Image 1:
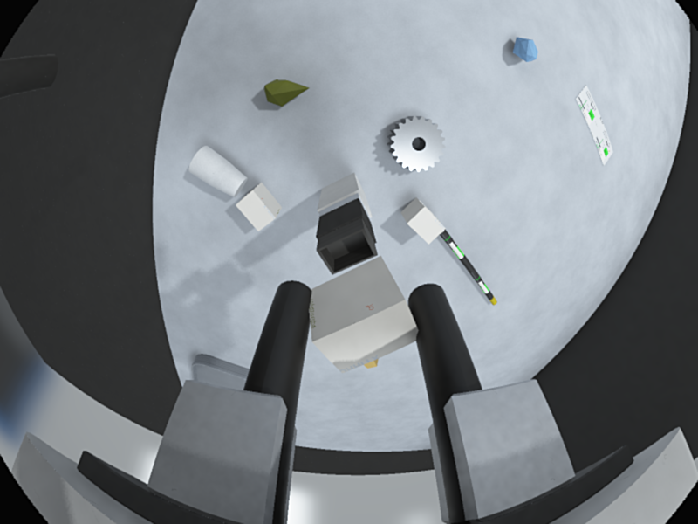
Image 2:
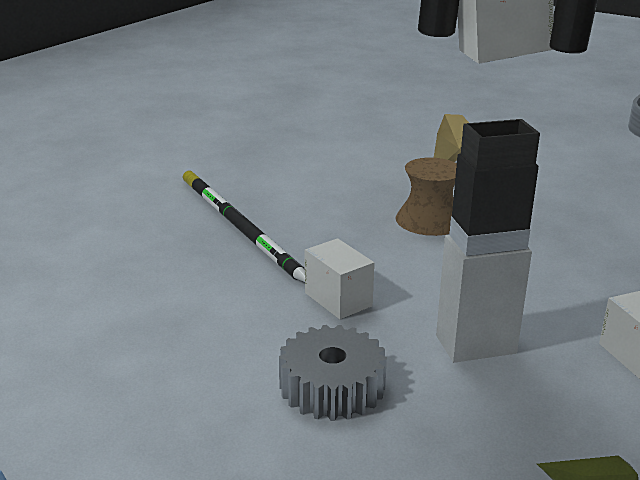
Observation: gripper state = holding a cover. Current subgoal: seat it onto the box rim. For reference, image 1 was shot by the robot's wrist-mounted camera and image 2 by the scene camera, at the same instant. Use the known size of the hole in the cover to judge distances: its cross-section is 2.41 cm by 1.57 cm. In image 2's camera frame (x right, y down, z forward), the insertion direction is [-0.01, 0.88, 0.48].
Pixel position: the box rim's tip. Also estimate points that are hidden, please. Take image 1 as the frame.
(347, 252)

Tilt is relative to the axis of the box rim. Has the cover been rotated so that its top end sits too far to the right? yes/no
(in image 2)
no

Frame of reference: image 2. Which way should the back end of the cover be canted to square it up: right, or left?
It should be canted right.

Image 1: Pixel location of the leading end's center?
(354, 292)

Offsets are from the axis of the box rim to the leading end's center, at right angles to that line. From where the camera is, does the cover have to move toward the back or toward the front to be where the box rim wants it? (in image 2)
back

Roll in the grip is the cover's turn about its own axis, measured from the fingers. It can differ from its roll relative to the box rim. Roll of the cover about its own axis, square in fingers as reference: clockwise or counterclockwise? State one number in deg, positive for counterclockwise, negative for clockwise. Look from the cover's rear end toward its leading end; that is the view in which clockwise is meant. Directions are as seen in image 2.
25.8

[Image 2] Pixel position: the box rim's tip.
(501, 128)

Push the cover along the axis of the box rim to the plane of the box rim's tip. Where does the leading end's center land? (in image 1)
(351, 250)

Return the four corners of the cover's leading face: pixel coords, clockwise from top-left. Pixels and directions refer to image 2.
(459, 51), (530, 37), (553, 50), (478, 64)

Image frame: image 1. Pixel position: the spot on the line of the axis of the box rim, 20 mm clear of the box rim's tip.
(348, 279)

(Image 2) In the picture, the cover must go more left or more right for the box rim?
More right

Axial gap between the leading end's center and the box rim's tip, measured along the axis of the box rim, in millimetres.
29 mm

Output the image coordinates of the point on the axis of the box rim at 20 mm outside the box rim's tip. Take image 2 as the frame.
(507, 75)

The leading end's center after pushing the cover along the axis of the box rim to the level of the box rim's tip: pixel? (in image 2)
(496, 128)

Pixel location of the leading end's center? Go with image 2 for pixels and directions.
(505, 50)

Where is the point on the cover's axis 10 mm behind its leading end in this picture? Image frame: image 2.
(504, 21)

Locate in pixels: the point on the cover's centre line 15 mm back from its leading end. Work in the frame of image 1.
(364, 321)

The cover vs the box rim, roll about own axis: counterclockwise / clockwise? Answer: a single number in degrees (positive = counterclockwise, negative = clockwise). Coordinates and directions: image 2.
-1.9
